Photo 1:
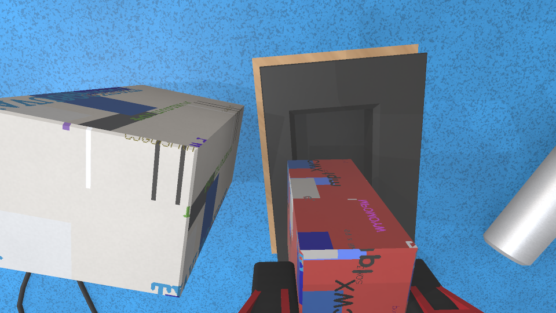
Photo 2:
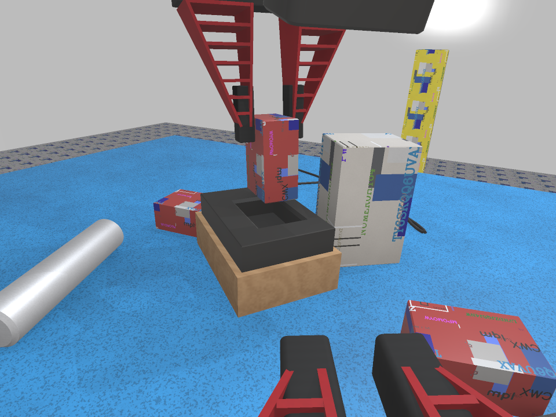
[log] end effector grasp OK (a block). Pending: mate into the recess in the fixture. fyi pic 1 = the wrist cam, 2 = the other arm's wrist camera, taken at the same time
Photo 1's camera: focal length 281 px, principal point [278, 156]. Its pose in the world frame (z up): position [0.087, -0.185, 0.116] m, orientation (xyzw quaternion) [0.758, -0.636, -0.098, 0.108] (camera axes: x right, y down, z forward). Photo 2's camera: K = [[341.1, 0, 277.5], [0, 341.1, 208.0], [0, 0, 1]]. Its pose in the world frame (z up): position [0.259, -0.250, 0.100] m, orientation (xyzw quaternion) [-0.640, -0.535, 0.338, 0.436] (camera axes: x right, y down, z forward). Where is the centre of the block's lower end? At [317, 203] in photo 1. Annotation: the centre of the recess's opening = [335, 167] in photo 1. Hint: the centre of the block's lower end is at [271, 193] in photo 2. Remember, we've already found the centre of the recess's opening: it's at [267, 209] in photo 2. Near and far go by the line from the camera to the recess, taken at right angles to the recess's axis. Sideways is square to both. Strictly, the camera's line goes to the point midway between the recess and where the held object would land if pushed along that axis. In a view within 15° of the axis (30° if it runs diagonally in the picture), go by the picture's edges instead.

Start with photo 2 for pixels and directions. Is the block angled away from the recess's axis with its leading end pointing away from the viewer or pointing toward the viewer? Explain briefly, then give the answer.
If it were straight, the block would be seen about 69° from end-on
It's seen about 72° from end-on
Its rear end leans 72 - 69 = 3° away from the viewer, so its leading end points toward the viewer
Answer: Toward
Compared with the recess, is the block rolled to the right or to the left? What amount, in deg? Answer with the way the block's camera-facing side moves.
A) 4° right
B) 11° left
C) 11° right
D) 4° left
D
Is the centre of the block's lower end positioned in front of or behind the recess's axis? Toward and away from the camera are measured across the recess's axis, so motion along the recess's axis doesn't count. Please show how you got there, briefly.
Photo 2: leading end at [271, 193], recess at [267, 209]
Photo 1: leading end at [317, 203], recess at [335, 167]
Let g be the gap along the axis, d the offset away from photo 2's camera, and s the offset to the right in photo 2
s ≈ 2.5 mm
In photo 2 it looks 11.2 mm out along the axis: 0.92 g + 0.39 d = 11.2
In photo 1 it looks -13.1 mm across the axis (right is positive): -0.78 d - 0.62 s = -13.1
Solving: g = 5.9 mm, d = 14.8 mm
Answer: Behind
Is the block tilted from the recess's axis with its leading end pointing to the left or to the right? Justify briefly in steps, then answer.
Leading end at [271, 193]
50 mm back along its center line: [270, 119]
If it were straight, that would be at [273, 120]
The difference has a component of 3.3 px to the left
At about 1.56 px/mm, that's 3.3 / 1.56 = 2.1 mm
Its rear end leans asin(2.1 / 50) = 2° that way, so its leading end points to the right
Answer: Right
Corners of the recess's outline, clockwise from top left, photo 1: [294, 115], [374, 109], [372, 214], [301, 219]
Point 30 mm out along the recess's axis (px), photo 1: [354, 200]
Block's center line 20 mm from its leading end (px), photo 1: [326, 234]
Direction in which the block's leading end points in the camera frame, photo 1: [-0.02, -0.34, 0.94]
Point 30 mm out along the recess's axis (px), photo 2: [268, 165]
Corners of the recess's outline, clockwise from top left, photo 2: [234, 201], [273, 195], [303, 218], [259, 226]
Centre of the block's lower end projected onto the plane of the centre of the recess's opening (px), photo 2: [271, 201]
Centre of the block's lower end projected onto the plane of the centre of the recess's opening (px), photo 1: [315, 197]
